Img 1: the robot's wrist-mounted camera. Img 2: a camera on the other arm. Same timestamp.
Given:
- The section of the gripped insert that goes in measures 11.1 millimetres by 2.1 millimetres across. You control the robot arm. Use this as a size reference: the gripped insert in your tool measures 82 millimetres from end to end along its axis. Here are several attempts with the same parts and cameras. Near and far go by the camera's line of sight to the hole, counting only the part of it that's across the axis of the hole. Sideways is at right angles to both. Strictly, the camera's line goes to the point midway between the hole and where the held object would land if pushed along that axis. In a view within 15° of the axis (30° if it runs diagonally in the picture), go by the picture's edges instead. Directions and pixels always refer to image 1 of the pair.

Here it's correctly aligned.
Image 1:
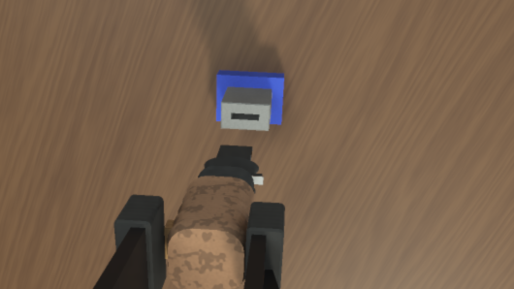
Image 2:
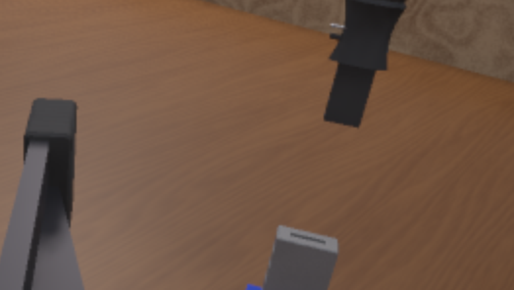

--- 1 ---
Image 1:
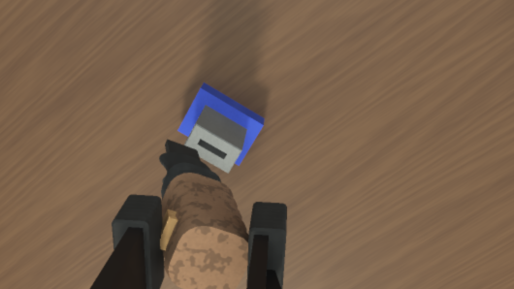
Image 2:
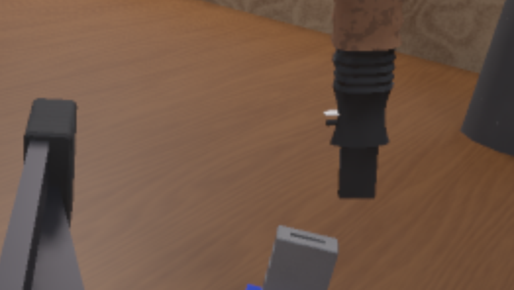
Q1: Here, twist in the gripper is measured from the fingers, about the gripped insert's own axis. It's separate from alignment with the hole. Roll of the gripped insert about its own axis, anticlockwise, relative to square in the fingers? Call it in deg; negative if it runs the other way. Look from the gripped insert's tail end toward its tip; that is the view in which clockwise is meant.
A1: -22.0
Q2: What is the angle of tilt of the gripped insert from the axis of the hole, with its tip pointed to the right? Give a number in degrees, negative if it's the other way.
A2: -12.9
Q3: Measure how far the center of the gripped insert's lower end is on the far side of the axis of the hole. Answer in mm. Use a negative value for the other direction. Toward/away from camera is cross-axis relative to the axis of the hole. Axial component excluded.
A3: -2.4
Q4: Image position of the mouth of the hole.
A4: (212, 149)
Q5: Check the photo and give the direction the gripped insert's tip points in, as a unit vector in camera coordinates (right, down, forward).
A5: [-0.19, -0.47, 0.86]
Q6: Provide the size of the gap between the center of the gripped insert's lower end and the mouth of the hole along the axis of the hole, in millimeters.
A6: 18.7 mm

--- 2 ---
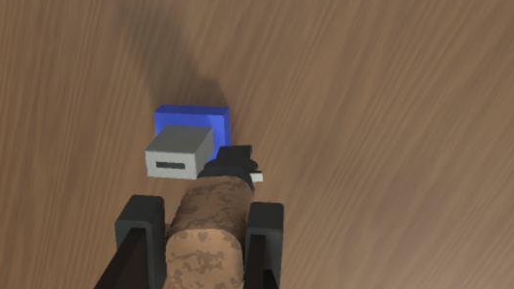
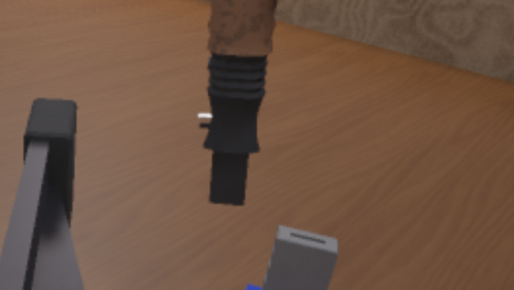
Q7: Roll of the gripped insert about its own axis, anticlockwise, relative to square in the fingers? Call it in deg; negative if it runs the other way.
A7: 6.0
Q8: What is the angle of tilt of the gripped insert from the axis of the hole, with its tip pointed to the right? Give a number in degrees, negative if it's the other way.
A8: -7.1
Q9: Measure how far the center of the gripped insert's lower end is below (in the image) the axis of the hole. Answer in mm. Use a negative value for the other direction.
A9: -13.7
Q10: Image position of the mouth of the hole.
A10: (170, 165)
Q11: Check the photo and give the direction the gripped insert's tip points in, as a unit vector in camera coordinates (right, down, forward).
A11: [0.05, -0.47, 0.88]
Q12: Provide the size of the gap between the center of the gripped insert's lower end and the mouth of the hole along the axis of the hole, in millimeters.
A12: 11.3 mm

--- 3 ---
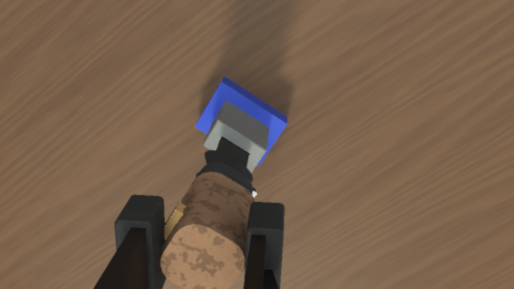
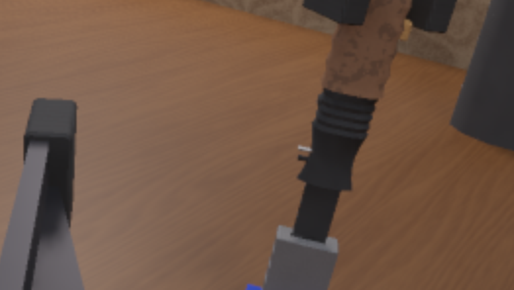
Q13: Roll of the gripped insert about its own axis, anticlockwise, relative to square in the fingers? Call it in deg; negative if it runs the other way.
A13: -29.9
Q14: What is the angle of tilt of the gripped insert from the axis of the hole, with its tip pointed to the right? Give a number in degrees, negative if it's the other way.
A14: 0.0
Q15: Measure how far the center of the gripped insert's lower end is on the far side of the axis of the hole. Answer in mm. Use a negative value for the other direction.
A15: -0.2
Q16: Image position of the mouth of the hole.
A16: (234, 147)
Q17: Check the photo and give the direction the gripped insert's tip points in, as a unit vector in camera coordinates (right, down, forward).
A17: [0.05, -0.47, 0.88]
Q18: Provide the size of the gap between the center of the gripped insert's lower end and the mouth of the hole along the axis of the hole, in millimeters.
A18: 1.0 mm

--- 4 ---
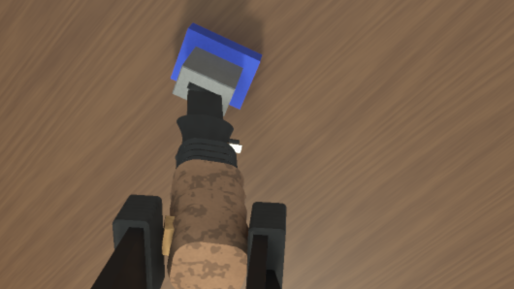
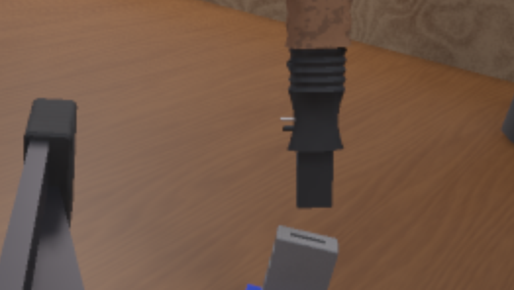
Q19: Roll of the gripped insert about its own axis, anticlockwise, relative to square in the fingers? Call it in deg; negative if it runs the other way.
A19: -11.4
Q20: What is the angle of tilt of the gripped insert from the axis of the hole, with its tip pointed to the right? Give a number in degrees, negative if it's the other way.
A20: -13.4
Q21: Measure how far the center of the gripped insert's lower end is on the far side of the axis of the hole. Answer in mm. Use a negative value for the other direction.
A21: -3.8
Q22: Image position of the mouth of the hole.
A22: (203, 91)
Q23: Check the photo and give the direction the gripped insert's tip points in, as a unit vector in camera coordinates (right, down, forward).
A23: [-0.08, -0.68, 0.73]
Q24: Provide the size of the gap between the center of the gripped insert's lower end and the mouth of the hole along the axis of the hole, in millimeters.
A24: 12.9 mm
